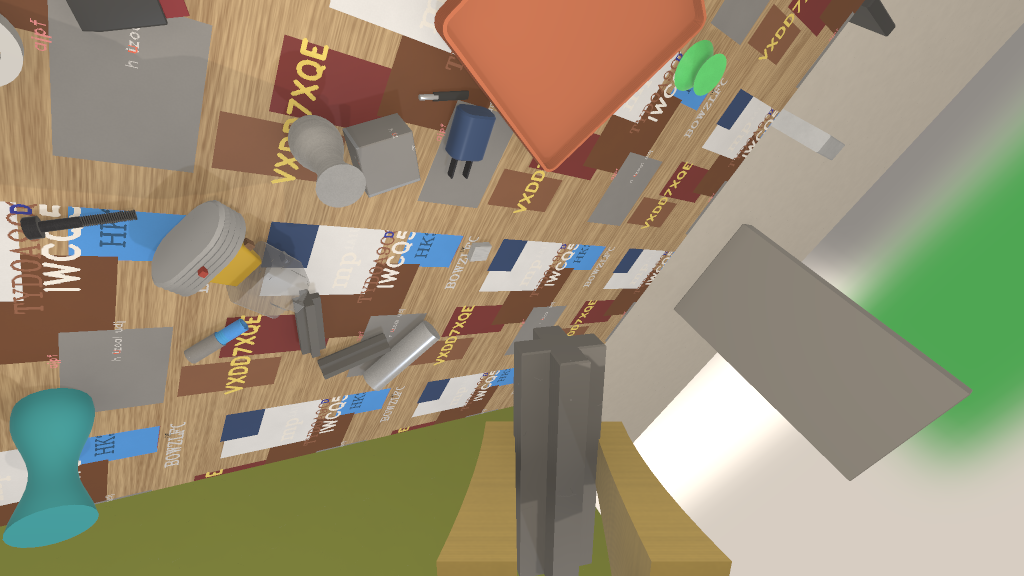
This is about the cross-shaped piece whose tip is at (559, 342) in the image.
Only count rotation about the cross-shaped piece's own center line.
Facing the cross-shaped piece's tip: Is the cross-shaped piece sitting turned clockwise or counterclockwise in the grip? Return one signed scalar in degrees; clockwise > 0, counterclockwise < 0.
-14

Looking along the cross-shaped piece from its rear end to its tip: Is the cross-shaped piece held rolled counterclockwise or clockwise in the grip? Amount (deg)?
14° clockwise

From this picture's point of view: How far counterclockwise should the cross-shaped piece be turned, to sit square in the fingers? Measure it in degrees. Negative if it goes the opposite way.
-14

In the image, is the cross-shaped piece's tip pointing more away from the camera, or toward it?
toward
